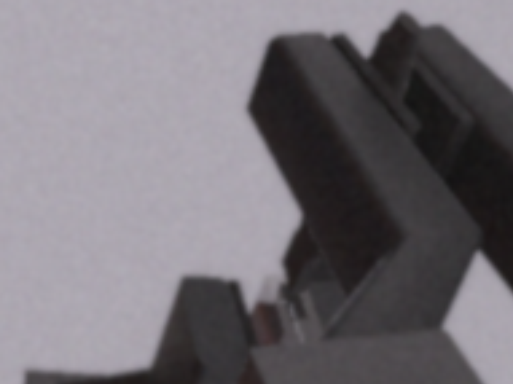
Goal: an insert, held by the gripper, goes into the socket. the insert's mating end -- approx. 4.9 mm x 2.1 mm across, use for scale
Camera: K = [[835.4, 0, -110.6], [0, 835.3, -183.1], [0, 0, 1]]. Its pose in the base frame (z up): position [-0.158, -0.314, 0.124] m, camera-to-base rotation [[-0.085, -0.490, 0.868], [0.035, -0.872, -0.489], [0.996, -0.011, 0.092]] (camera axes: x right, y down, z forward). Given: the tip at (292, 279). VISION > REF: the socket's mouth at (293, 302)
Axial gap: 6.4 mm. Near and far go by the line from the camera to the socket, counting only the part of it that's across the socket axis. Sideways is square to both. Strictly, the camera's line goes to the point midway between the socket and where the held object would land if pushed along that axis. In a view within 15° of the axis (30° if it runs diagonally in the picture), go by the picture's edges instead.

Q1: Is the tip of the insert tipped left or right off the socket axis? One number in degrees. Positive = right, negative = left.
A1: 0
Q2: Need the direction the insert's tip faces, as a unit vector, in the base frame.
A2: [0.01, -1.00, 0.01]
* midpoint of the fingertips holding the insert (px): (344, 70)
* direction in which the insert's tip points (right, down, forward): [-0.03, 0.87, 0.50]
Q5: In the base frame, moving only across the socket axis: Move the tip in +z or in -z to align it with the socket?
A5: +z
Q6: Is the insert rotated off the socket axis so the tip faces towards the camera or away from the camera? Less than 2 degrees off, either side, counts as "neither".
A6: neither
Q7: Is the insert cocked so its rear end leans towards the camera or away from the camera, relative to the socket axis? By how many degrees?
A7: 1 degree towards
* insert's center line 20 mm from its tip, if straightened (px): (333, 188)
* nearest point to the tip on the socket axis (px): (305, 276)
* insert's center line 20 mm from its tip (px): (333, 190)
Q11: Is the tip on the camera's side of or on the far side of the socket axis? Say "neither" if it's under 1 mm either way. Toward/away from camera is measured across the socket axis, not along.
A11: camera's side
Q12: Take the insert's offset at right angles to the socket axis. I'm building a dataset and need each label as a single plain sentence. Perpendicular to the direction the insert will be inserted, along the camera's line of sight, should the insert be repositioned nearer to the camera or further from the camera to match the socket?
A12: It should be repositioned further from the camera.
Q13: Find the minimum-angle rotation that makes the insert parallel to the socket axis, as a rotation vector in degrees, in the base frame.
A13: [0, 0, -1]
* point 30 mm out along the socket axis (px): (355, 167)
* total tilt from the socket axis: 1 degree
